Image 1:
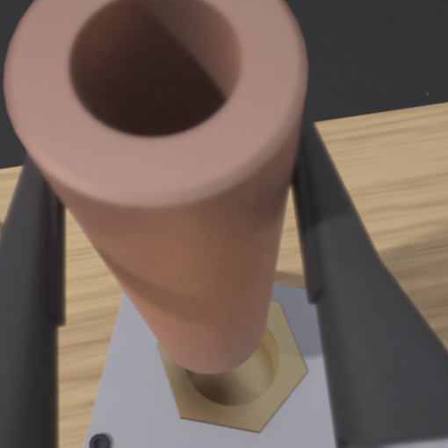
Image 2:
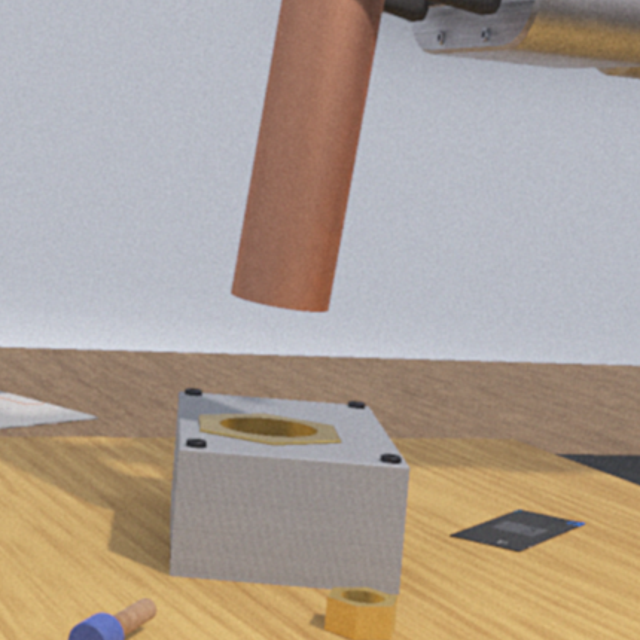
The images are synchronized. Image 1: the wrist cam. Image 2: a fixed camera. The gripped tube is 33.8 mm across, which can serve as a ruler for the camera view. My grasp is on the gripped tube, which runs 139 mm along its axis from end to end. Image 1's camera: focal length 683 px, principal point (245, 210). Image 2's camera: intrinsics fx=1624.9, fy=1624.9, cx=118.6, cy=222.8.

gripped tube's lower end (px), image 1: (210, 316)
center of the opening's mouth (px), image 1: (232, 357)
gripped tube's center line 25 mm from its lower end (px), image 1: (206, 297)
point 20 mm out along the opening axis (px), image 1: (234, 343)
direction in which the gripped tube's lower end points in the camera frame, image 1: [0.00, 0.35, 0.94]
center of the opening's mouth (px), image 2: (268, 427)
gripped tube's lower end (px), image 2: (279, 301)
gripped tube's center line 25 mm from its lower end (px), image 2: (292, 229)
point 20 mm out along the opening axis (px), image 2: (273, 369)
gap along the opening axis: 44.7 mm
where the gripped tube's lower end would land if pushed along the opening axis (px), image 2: (269, 431)
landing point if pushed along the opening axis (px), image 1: (210, 352)
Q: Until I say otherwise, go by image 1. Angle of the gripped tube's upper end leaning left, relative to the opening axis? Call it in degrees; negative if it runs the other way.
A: +3
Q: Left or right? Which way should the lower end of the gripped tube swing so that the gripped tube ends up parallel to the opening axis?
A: left
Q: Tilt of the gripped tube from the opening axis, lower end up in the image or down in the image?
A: up
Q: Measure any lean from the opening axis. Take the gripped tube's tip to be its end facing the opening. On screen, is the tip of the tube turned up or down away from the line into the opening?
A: up
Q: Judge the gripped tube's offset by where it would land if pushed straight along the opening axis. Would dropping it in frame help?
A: Yes
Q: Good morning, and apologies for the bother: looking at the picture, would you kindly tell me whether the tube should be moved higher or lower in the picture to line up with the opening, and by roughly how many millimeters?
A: Lower, by 1.7 mm
